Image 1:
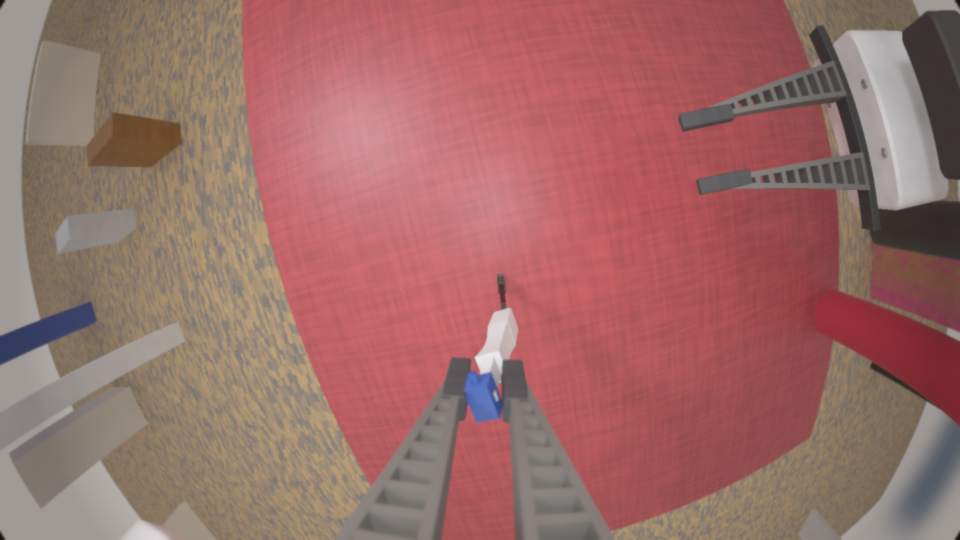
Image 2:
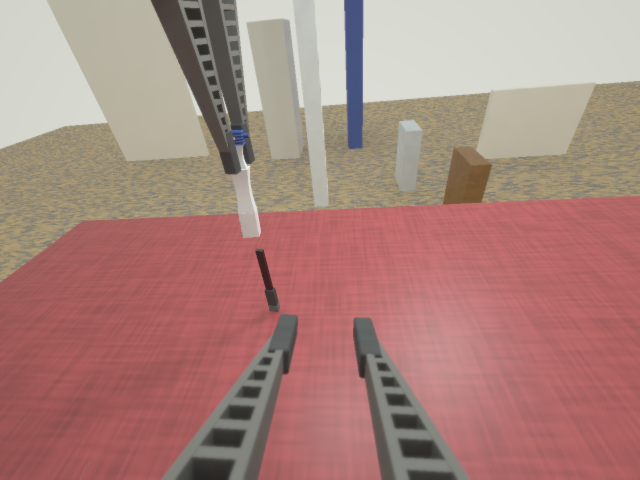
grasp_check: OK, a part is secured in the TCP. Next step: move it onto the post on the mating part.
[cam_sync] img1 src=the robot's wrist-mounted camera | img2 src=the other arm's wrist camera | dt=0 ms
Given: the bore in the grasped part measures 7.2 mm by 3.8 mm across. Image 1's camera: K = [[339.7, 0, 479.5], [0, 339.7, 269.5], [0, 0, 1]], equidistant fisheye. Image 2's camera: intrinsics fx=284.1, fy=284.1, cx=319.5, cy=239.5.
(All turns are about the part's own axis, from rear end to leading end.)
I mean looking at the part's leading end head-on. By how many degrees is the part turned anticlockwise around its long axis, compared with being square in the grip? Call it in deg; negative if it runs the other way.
-21
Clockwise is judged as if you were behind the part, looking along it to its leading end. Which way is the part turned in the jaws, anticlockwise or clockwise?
anticlockwise
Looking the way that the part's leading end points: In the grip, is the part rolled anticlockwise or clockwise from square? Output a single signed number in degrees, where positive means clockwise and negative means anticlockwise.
-21
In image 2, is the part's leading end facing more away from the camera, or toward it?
away
